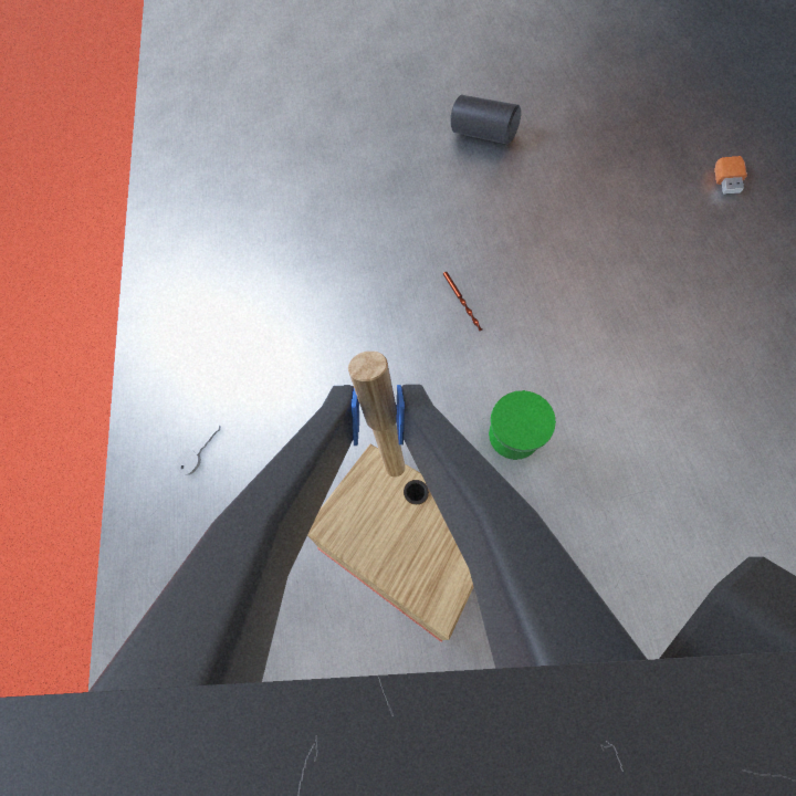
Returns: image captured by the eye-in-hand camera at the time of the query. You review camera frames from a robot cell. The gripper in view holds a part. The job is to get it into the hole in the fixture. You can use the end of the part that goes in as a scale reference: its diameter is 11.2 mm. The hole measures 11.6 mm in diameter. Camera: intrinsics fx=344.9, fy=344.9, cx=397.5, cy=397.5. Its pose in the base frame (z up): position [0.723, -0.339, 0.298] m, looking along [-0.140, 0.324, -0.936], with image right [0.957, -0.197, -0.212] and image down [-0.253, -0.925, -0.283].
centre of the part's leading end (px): (395, 467)
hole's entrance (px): (416, 491)
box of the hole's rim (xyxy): [407, 483, 425, 500]
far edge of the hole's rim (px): (416, 482)
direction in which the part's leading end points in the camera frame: [0.11, 0.58, 0.81]
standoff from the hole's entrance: 38 mm
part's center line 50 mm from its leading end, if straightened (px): (392, 420)
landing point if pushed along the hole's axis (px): (396, 491)
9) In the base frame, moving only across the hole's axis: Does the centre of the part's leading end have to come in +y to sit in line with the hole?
no
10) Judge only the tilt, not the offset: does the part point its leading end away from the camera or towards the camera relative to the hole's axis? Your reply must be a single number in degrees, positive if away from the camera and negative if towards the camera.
0
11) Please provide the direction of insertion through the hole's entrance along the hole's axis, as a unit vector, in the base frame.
[-0.25, -0.27, -0.93]
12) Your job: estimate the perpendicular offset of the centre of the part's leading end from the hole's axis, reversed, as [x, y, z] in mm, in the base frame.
[12.1, -2.4, -2.5]
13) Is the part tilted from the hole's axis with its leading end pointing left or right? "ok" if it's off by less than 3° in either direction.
right
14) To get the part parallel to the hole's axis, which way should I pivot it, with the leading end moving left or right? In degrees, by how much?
left, 5°
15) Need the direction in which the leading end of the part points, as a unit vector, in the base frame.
[-0.16, -0.29, -0.94]
